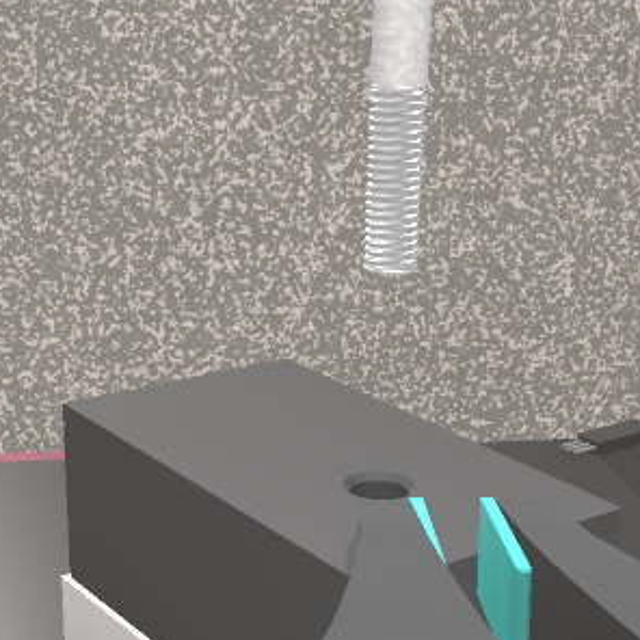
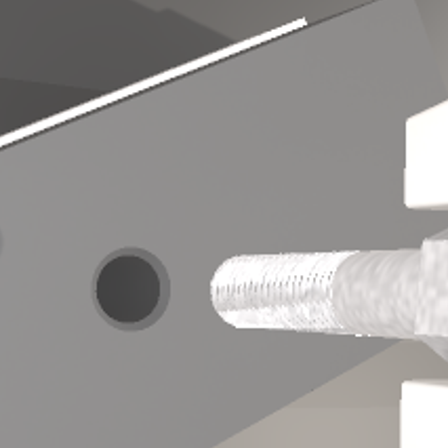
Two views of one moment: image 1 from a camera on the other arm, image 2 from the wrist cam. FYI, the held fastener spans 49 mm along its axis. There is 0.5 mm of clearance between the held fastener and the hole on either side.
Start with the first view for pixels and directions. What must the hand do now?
It's lined up and straight, so slide it straight in.
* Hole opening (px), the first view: [379, 485]
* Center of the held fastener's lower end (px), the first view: [390, 268]
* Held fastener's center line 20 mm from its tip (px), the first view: [396, 125]
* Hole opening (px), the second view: [131, 289]
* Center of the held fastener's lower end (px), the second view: [241, 291]
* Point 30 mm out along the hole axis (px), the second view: [230, 291]
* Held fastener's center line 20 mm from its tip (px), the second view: [335, 292]
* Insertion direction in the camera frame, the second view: [-0.51, -0.01, 0.86]
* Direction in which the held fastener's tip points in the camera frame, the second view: [-0.51, -0.01, 0.86]
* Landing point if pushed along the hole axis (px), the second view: [128, 289]
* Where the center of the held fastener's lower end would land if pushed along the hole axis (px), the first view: [380, 486]
